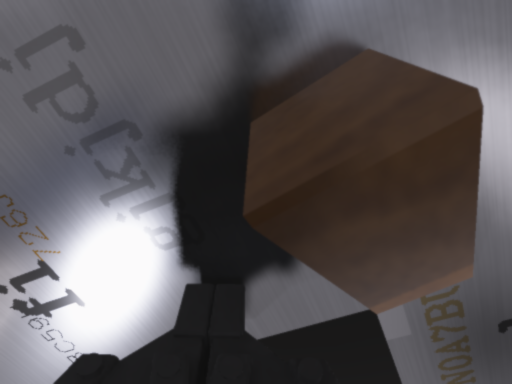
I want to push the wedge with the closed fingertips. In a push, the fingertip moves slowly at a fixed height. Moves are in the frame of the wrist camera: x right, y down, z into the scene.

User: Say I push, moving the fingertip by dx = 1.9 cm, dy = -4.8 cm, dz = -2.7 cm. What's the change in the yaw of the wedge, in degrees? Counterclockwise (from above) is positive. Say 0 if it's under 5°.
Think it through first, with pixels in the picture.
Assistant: The push goes from (217, 313) to (299, 110).
In the picture, it goes mostly up.
The center of mass is at (371, 203). Projected to the push's height, it's at (360, 184).
The push's line passes left of the center of mass.
Pushing up, left of the center of mass, turns it clockwise.
Answer: -48
